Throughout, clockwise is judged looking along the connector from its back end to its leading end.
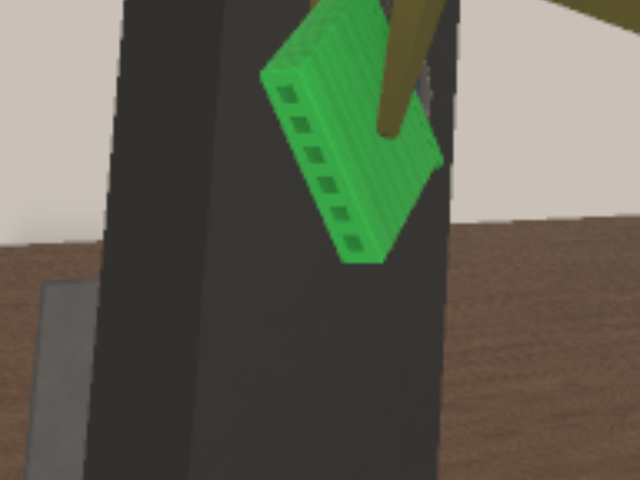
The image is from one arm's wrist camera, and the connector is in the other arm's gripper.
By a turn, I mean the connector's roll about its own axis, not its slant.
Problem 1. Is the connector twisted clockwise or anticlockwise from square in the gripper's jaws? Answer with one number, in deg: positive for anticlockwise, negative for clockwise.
-10
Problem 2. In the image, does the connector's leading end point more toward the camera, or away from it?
toward
